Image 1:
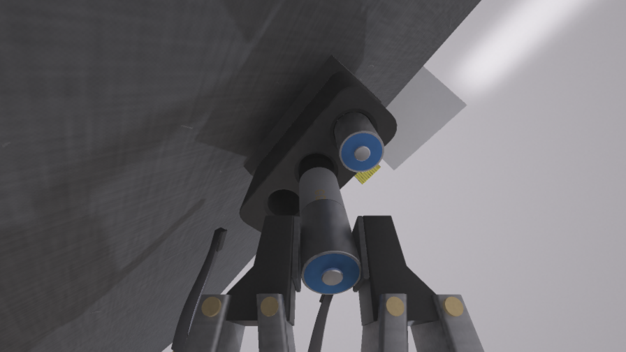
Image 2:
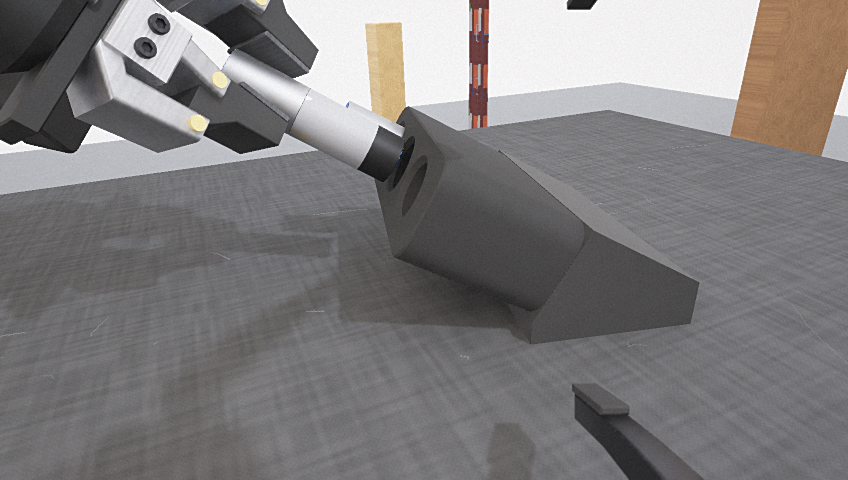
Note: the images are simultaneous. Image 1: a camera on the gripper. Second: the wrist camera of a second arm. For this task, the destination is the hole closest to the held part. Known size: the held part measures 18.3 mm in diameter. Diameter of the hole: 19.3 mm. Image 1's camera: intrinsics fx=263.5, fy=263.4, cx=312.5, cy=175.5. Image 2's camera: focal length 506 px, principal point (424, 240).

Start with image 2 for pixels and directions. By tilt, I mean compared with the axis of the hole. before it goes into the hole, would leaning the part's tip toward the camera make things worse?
yes
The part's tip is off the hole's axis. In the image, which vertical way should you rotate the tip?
Up
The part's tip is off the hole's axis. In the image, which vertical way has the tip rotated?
Down
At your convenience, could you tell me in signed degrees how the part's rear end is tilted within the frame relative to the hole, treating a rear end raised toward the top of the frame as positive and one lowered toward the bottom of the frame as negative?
+2°
